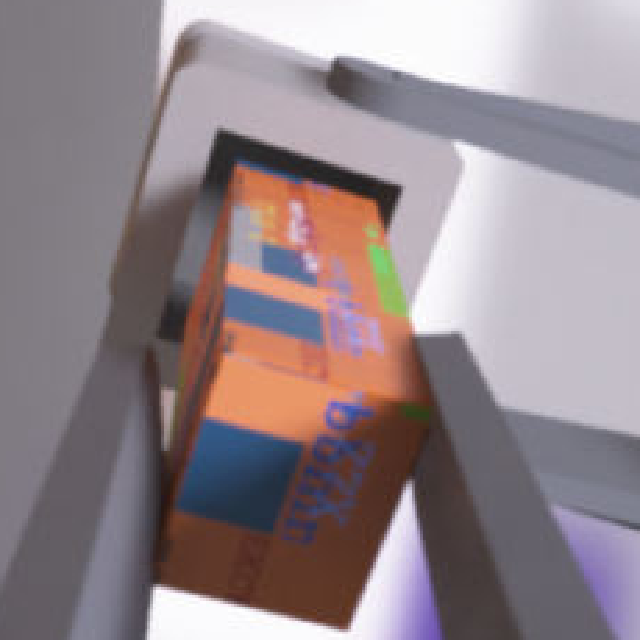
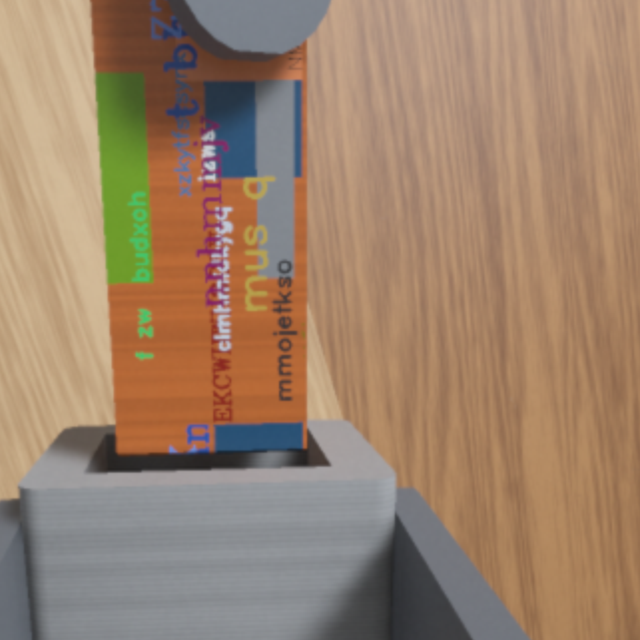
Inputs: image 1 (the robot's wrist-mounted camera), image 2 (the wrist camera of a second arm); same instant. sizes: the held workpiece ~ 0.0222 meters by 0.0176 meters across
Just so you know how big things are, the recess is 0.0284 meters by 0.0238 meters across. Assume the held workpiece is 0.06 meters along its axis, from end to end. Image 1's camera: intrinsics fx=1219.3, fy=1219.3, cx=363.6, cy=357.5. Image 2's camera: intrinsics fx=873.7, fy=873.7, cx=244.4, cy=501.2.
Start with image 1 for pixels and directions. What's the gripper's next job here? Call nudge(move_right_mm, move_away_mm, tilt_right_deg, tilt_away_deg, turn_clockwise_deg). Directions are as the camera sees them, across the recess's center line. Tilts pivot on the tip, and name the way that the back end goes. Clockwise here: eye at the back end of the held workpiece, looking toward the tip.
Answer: nudge(-0.2, 0.5, 0, 0, 0)
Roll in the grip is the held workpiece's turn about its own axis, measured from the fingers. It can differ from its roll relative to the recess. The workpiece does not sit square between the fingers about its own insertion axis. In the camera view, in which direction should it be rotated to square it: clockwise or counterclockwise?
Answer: Counterclockwise
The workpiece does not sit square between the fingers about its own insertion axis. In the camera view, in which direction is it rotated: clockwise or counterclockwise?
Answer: Clockwise
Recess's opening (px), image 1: x=277, y=263
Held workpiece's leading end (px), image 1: x=279, y=262
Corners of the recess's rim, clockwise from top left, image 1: x=217, y=127, x=404, y=186, x=332, y=387, x=155, y=337
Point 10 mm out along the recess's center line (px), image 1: x=278, y=290
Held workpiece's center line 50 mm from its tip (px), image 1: x=286, y=443
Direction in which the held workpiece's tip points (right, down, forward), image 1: [-0.08, -0.39, 0.92]
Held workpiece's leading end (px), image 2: x=211, y=439
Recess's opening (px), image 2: x=207, y=448
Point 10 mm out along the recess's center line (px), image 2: x=205, y=369
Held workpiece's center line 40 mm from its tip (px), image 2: x=201, y=95
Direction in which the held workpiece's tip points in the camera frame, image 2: [0.02, 0.96, 0.27]
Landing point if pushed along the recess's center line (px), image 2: x=212, y=448
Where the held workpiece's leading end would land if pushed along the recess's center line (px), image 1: x=279, y=259
